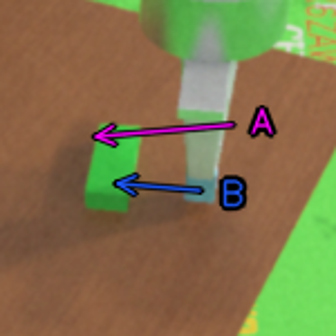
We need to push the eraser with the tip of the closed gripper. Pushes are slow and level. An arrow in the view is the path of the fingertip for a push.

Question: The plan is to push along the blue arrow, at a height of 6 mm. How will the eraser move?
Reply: It slides, and turns clockwise by about 25° (seen from above).
